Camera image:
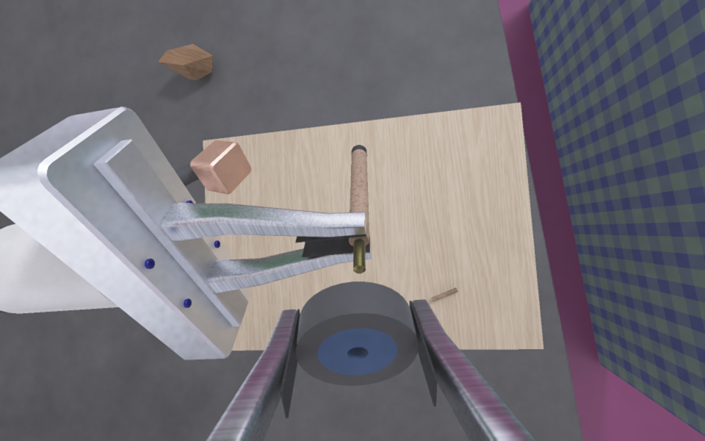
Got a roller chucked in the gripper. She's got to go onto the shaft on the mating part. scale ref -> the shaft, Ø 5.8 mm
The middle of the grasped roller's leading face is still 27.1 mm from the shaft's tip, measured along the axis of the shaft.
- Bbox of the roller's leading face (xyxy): [299, 280, 410, 351]

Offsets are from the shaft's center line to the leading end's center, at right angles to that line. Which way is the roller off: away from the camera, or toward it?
toward

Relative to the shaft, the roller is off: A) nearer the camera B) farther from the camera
A
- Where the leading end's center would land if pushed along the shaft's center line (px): (355, 264)

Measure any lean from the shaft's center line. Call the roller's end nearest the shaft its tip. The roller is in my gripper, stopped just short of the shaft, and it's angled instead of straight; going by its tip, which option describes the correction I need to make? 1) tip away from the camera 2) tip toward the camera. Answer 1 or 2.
2

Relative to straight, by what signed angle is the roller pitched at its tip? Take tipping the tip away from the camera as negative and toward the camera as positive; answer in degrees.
-8°
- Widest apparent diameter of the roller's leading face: 111 px
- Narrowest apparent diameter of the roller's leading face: 71 px
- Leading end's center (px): (355, 319)
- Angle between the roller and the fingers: 13°

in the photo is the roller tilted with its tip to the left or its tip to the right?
left

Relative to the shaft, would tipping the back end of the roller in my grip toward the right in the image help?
No
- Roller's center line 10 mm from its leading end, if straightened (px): (355, 344)
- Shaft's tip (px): (359, 271)
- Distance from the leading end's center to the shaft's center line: 5.3 mm
